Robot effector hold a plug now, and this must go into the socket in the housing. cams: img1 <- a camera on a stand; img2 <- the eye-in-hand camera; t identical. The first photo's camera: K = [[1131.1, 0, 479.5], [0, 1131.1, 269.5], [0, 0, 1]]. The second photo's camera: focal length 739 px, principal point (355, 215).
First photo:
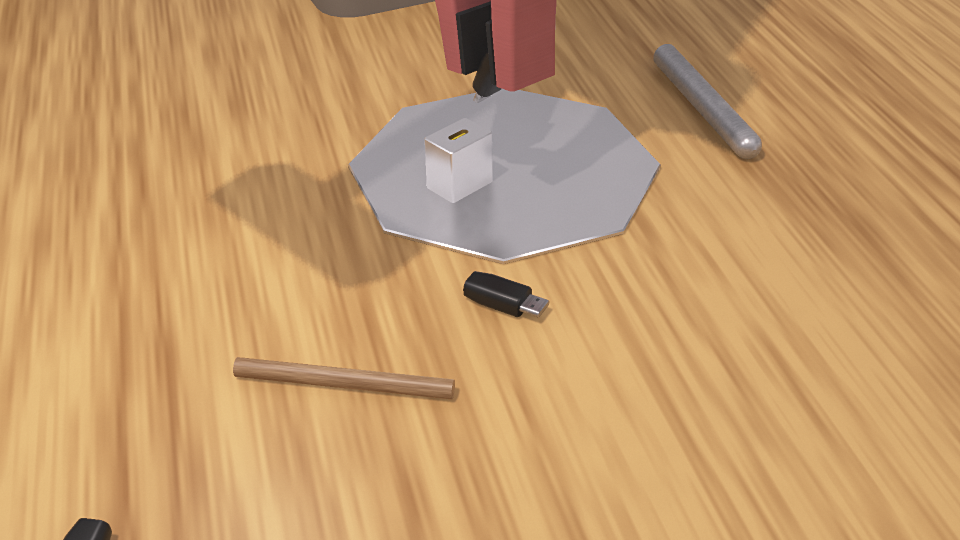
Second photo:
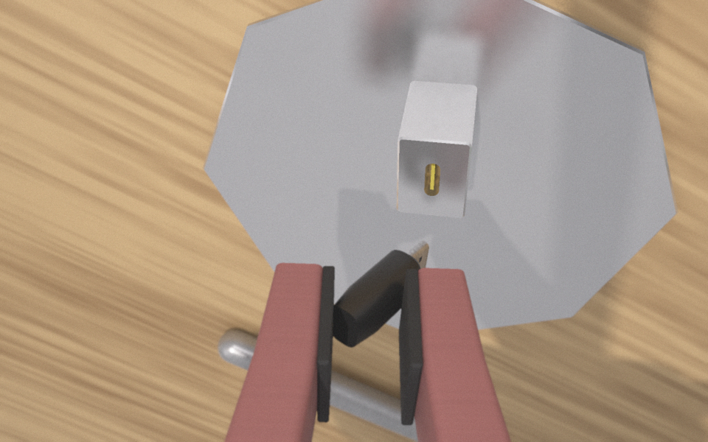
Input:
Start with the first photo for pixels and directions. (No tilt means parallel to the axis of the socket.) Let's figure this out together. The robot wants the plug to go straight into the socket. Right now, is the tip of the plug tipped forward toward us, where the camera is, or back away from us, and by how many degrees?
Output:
Back away from us, 25 degrees.
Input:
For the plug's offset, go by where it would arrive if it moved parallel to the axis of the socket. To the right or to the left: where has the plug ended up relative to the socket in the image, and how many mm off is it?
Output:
To the right, 9.1 mm
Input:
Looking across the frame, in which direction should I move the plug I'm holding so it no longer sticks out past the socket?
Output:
To the left.
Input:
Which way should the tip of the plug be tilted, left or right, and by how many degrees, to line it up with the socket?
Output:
Right, 13 degrees
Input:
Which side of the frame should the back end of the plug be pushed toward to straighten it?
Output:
Left
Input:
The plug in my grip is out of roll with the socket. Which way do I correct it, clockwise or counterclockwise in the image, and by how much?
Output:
Counterclockwise, by 4°.
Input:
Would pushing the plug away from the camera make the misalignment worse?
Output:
Yes
